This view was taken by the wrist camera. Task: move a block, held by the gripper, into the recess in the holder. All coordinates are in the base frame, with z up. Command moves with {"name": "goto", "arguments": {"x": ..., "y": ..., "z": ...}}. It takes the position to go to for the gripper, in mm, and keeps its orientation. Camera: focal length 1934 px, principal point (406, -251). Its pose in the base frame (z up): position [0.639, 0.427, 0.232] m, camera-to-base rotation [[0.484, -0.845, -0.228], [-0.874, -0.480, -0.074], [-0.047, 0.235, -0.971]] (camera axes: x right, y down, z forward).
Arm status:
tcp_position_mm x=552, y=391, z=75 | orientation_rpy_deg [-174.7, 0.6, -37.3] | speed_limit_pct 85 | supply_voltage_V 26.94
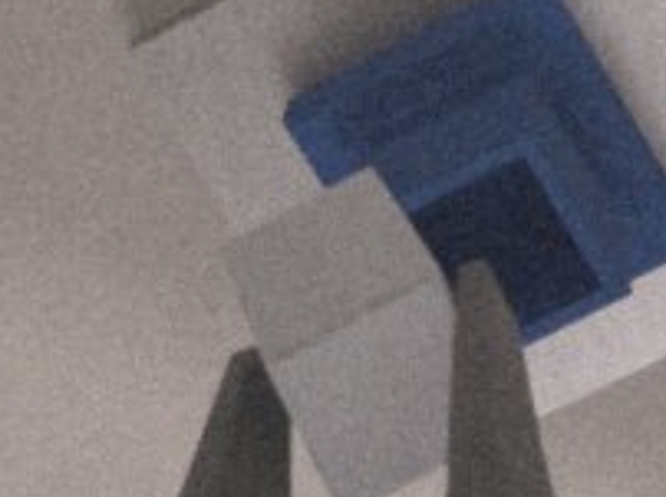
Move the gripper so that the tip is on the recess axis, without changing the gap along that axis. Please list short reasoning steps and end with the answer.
Now at x=552, y=391, z=75
Move by x=3, y=-17, z=0
x: 552 + 3 = 555
y: 391 - 17 = 374
z: 75 + 0 = 75
Answer: {"name": "goto", "arguments": {"x": 555, "y": 374, "z": 75}}
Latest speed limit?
85%
